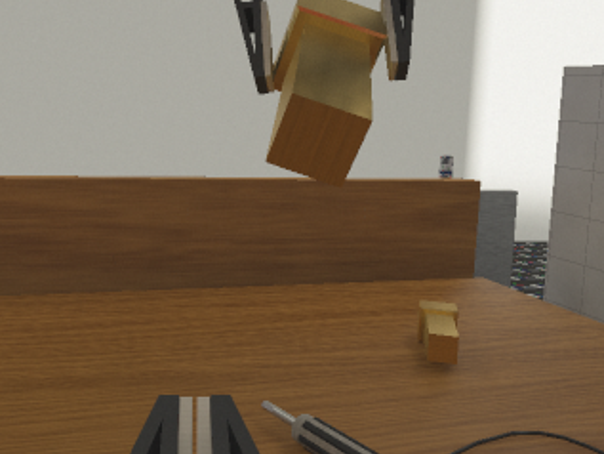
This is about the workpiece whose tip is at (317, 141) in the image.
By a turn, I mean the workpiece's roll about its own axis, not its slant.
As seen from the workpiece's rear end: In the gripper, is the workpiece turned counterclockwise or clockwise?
Counterclockwise
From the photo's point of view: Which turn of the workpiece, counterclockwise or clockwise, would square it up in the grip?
Counterclockwise
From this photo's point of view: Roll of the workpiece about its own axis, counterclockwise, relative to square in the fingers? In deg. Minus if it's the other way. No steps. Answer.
-25
